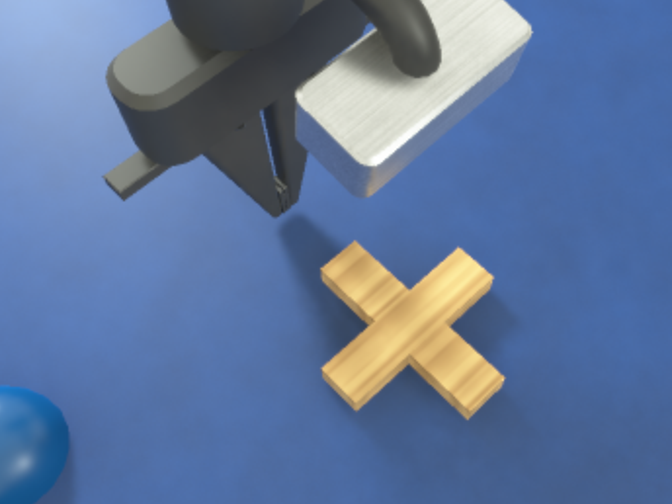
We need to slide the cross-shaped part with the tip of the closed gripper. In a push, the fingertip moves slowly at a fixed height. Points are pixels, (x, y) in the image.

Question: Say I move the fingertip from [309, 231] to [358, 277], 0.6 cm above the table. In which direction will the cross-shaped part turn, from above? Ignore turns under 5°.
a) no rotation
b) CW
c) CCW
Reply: a
